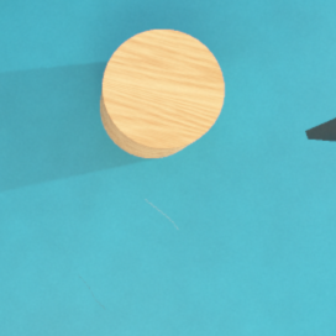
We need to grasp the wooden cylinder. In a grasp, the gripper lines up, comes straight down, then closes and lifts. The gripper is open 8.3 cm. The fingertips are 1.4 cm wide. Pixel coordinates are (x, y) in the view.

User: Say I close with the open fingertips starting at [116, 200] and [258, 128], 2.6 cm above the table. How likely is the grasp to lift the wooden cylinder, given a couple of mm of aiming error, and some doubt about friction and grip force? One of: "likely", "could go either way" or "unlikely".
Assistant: unlikely
